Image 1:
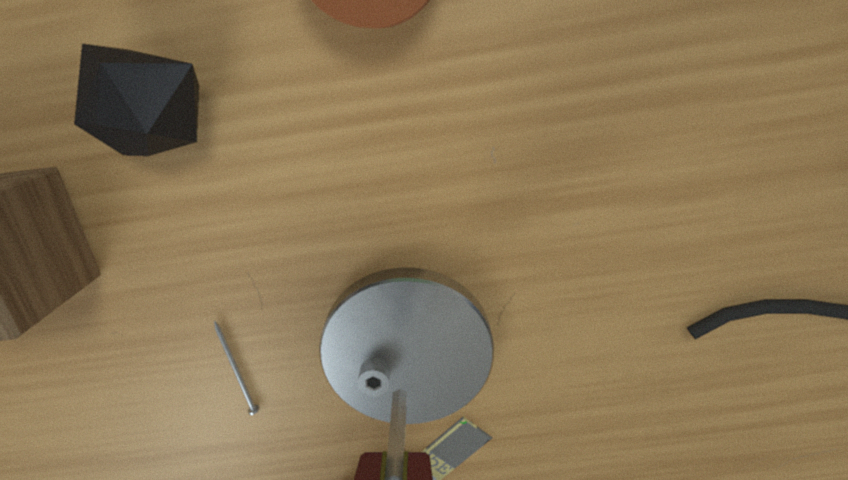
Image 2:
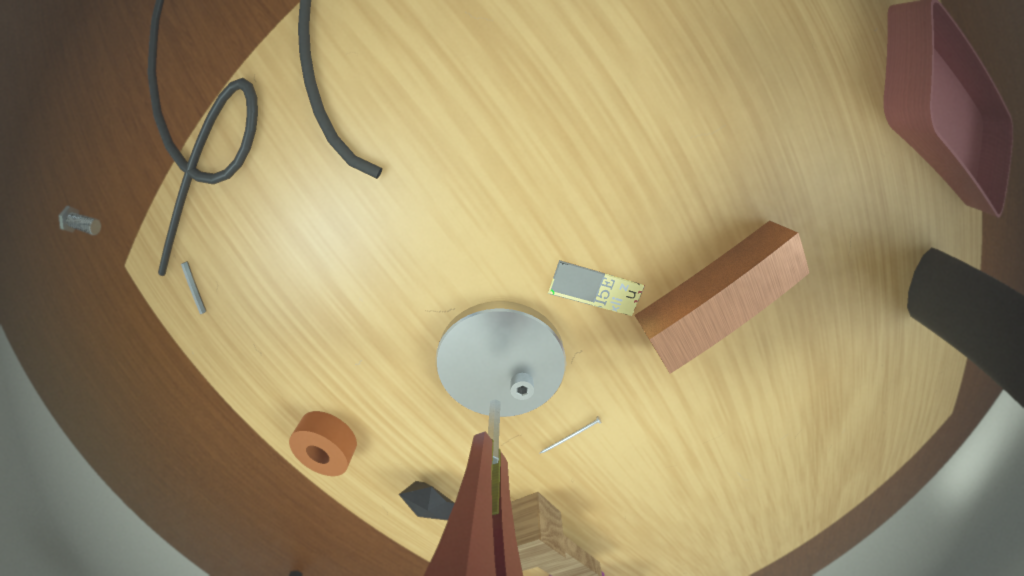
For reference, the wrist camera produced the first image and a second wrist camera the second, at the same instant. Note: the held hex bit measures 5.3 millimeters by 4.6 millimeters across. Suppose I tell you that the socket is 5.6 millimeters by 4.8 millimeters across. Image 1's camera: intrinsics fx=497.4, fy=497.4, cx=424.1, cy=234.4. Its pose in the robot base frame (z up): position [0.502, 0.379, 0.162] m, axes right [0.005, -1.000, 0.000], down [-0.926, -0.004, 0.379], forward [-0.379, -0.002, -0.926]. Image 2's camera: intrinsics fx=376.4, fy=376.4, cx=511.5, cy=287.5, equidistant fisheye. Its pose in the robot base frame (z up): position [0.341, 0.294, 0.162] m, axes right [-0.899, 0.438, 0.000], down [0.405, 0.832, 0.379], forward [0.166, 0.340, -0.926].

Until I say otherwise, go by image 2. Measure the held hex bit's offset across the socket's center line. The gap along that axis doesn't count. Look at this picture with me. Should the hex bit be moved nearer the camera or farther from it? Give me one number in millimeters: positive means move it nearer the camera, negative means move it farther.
-5 mm
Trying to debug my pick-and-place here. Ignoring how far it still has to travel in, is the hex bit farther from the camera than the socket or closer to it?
Closer
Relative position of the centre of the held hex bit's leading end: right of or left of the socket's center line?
Left
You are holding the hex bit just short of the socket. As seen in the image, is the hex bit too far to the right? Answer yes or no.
No
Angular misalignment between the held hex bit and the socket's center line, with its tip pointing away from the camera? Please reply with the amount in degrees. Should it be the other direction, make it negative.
0.0
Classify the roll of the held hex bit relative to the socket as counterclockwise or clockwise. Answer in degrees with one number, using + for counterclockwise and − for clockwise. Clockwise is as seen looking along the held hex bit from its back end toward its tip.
0.0
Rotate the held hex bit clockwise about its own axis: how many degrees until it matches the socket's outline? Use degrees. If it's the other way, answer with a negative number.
0.0
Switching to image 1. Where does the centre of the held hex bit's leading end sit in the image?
[399, 394]
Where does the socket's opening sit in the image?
[373, 383]
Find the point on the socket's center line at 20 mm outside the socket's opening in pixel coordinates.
[367, 424]
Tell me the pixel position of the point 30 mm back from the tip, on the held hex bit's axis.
[394, 471]
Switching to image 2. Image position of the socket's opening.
[522, 390]
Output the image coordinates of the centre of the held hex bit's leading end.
[495, 403]
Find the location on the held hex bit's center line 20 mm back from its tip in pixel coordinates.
[493, 434]
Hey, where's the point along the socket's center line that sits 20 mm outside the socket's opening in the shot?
[523, 418]
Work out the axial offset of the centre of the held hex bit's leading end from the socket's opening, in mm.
16 mm
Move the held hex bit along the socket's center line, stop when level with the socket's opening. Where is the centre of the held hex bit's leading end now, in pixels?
[496, 381]
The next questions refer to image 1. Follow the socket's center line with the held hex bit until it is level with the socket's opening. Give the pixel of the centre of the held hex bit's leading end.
[402, 363]
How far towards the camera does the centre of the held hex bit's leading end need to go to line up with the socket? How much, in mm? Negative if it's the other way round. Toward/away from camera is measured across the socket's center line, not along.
-10
